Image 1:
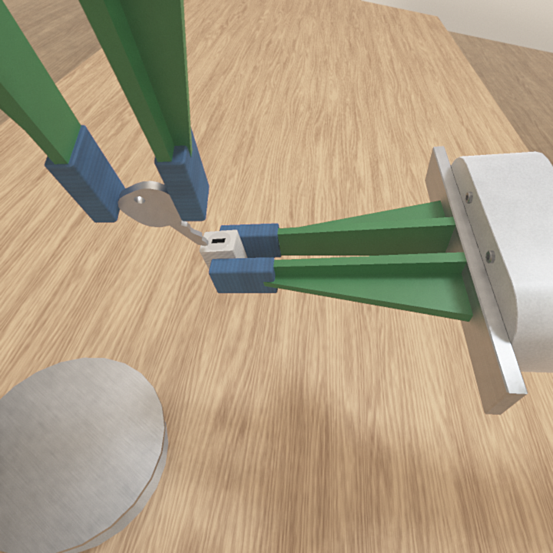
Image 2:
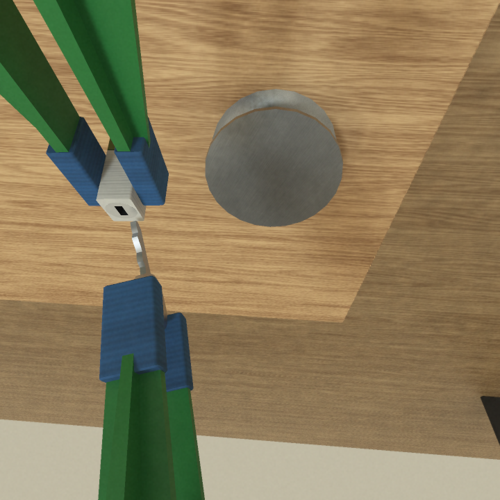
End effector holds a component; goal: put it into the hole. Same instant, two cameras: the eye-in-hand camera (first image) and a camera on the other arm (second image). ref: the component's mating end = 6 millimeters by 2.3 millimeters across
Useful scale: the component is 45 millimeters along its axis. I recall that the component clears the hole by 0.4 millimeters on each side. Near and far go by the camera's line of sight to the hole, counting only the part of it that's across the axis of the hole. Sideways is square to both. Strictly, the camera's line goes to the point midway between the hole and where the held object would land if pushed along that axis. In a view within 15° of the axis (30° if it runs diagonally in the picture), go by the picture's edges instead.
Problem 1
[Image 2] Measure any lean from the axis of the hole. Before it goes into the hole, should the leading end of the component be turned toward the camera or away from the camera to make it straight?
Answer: away
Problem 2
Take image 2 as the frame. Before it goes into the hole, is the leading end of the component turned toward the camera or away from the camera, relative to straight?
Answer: toward
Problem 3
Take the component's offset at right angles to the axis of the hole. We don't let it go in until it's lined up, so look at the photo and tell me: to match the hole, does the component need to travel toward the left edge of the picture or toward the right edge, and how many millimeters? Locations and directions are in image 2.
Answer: Toward the left edge, 5.2 mm
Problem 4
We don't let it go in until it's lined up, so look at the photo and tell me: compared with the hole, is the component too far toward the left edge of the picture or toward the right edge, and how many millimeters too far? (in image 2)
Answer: Toward the right edge, 5.2 mm
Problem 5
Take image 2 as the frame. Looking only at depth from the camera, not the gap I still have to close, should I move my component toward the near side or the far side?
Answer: Toward the near side.
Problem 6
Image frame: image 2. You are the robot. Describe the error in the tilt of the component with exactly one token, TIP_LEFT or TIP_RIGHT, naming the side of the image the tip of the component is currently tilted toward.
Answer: TIP_LEFT
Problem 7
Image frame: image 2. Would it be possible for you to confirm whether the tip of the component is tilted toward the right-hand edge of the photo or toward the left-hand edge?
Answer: It is tilted toward the left-hand edge.
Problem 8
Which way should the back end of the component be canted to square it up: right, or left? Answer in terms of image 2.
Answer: It should be canted left.
